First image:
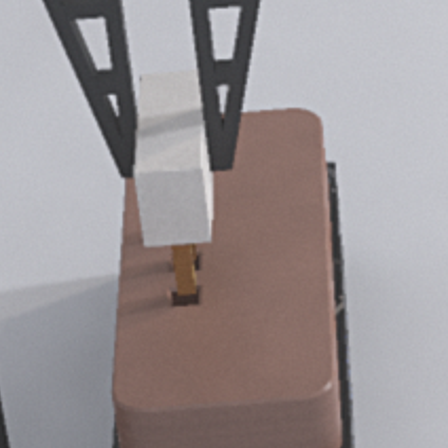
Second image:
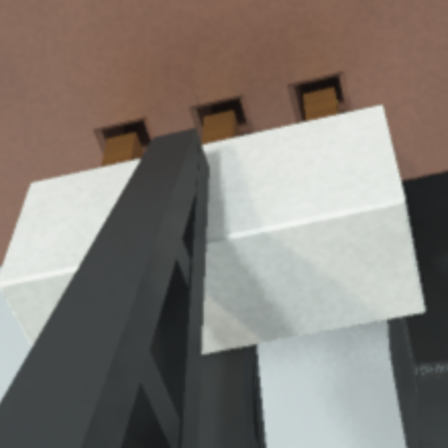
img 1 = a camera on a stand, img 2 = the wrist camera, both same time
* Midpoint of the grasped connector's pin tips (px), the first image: (188, 254)
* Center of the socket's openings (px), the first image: (185, 261)
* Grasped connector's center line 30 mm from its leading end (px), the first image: (171, 129)
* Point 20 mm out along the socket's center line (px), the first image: (174, 179)
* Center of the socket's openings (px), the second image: (223, 125)
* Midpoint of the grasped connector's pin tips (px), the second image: (222, 126)
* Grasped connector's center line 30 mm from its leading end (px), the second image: (215, 283)
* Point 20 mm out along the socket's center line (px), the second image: (220, 219)
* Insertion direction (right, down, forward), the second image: [-0.02, -0.61, 0.79]
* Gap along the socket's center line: 1.7 mm
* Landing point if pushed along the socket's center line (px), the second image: (222, 120)
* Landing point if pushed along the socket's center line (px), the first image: (188, 261)
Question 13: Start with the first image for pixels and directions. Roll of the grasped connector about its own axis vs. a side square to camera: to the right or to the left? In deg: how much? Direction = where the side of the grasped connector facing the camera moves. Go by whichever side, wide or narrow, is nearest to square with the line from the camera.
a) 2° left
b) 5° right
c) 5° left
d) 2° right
c
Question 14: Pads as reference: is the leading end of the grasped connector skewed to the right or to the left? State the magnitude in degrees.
0°
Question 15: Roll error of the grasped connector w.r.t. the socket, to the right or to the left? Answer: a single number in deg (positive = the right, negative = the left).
0
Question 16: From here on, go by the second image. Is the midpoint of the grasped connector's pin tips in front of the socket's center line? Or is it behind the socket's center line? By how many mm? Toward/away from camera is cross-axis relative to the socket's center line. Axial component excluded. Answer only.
In front, 0.8 mm
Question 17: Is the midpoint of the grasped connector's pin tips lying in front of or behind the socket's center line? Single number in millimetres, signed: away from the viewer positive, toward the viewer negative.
-0.8
